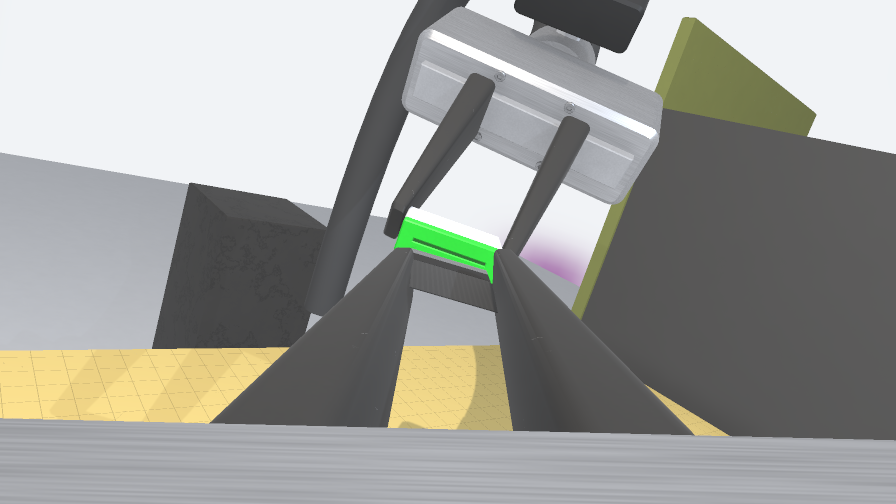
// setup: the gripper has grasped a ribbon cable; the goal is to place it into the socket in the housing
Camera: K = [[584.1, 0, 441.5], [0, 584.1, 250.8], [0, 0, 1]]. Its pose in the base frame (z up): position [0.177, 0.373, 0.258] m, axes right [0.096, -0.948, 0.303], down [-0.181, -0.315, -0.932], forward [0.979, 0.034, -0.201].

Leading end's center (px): [449, 260]
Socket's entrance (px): [449, 252]
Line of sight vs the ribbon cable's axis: 16.6°

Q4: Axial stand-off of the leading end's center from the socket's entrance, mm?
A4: Hard to tell when looking along the axis: about 0 to 16 mm. A look from the side would settle it.
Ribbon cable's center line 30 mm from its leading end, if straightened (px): [447, 293]
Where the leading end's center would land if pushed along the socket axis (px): [449, 252]

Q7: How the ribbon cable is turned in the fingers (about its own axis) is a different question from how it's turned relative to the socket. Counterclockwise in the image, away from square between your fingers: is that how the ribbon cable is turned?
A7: No

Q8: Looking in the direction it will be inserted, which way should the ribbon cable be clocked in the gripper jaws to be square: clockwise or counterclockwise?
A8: Counterclockwise

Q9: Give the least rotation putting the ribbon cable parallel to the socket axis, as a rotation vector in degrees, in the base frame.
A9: [0, 0, -4]

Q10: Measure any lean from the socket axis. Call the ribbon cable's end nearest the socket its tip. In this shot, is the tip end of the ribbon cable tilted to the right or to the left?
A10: It's tilted to the left.

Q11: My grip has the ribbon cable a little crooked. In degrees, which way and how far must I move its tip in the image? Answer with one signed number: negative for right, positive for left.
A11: -3.5°

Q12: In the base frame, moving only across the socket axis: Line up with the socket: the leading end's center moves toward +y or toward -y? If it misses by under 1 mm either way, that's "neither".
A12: neither

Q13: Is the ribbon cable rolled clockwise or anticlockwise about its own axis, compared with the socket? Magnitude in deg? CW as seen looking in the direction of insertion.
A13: Anticlockwise, 1.8°

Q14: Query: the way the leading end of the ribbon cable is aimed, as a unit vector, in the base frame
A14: [0.99, 0.15, 0.04]

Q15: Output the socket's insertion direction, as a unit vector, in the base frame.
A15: [1.00, 0.09, 0.04]

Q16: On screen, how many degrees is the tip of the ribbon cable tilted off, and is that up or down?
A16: 1.6°, up
